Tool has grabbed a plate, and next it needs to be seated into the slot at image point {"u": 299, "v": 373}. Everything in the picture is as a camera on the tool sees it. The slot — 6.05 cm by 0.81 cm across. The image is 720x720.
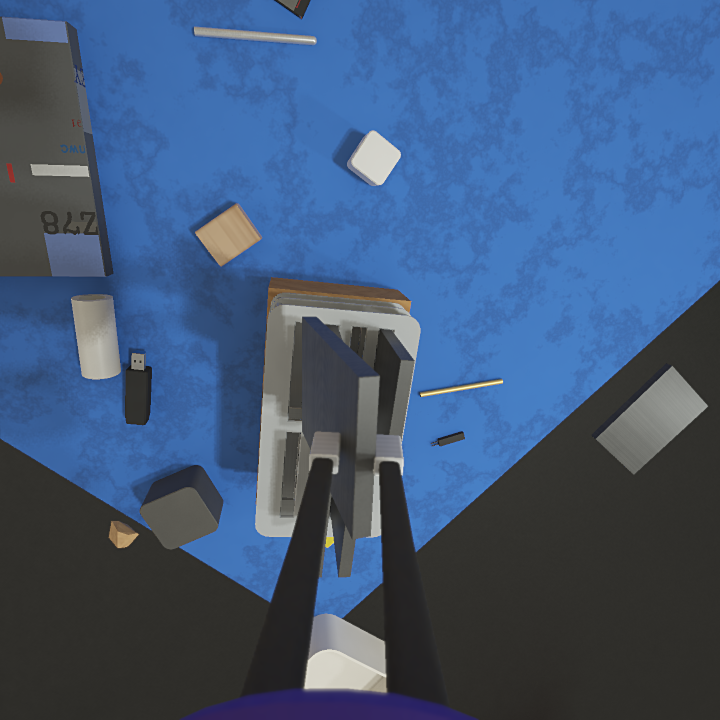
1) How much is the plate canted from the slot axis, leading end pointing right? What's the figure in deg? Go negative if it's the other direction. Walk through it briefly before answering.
Leading end at (308, 375)
50 mm back along its center line: (335, 417)
If it were straight, that would be at (312, 421)
The difference has a component of 23.3 px right
At about 2.55 px/mm, that's 23.3 / 2.55 = 9.1 mm
Its tail end leans asin(9.1 / 50) = 10° that way, so its leading end points left
Answer: -10

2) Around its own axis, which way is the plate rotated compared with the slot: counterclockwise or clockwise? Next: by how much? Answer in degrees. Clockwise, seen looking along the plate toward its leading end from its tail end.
4° counterclockwise

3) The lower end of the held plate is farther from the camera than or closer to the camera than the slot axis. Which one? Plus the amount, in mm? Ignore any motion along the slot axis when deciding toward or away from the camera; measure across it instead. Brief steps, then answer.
Leading end at (308, 375), slot at (299, 373)
Gap along the axis ≈ 36.9 mm
Pushed straight in, it lands at (306, 352)
Its miss has a component of 21.2 px closer to the camera
Scale that way ≈ 1.65 px/mm
Offset = 21.2 / 1.65 = 12.8 mm
Answer: 12.8 mm closer

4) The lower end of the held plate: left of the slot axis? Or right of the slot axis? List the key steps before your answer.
Leading end at (308, 375), slot at (299, 373)
Gap along the axis ≈ 36.9 mm
Pushed straight in, it lands at (306, 352)
Its miss has a component of 8.7 px right
Scale that way ≈ 1.77 px/mm
Offset = 8.7 / 1.77 = 4.9 mm
Answer: right
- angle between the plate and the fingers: 19°
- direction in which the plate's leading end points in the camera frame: [-0.32, -0.30, 0.90]
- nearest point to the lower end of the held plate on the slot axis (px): (300, 399)
